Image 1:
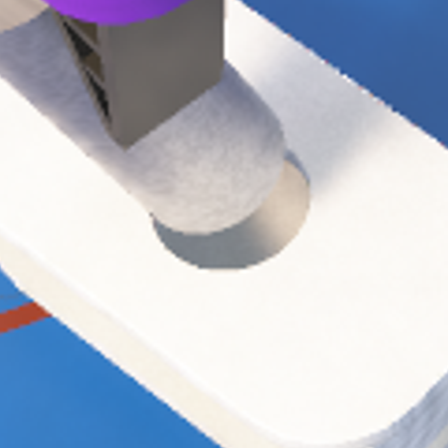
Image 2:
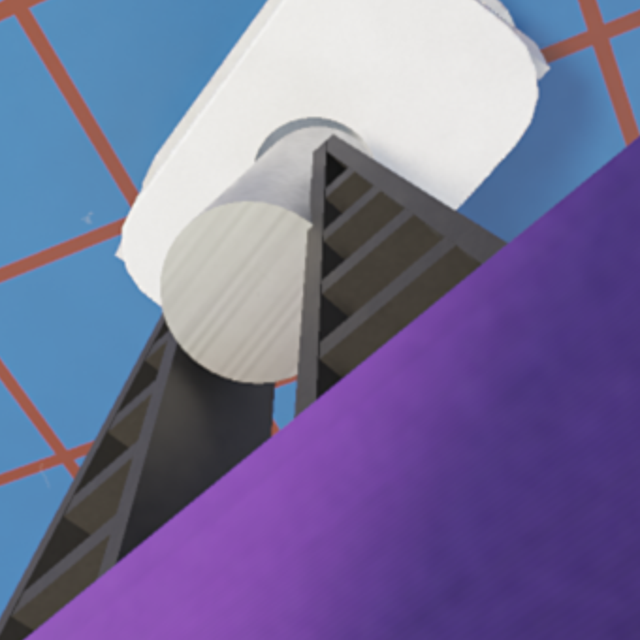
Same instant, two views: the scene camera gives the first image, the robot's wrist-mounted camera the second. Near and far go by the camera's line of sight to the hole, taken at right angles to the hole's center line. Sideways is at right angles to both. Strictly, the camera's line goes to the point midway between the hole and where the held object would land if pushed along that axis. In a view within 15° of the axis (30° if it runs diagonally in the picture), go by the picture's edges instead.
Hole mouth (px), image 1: [230, 200]
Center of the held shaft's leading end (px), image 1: [210, 160]
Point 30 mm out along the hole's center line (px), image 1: [194, 95]
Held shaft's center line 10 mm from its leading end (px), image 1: [182, 131]
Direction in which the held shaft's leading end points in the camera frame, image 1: [0.26, 0.37, 0.89]
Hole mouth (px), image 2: [314, 174]
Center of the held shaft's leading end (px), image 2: [319, 189]
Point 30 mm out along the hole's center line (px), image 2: [308, 248]
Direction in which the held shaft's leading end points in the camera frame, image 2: [0.10, -0.23, 0.97]
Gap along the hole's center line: 9.7 mm
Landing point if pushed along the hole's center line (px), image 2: [321, 168]
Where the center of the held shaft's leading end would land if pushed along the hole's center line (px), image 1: [222, 192]
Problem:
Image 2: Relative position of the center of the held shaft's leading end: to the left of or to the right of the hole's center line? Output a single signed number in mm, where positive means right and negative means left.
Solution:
1.2
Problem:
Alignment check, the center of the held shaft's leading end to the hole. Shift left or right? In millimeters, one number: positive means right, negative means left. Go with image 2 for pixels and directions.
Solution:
-1.2
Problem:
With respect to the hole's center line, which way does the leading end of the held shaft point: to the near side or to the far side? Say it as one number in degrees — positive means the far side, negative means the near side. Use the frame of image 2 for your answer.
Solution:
13.4
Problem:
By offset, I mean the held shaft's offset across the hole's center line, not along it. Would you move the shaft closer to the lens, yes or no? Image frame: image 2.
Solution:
No
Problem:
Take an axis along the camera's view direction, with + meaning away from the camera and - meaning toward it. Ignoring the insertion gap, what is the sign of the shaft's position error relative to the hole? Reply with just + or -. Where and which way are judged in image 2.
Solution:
-
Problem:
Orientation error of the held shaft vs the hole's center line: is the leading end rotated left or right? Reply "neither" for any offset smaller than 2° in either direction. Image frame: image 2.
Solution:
Right
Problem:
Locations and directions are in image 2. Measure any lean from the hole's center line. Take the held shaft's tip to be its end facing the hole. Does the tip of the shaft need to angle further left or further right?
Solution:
Further left
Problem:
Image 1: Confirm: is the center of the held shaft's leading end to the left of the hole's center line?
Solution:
Yes
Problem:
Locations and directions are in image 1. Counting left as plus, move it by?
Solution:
-0.8 mm
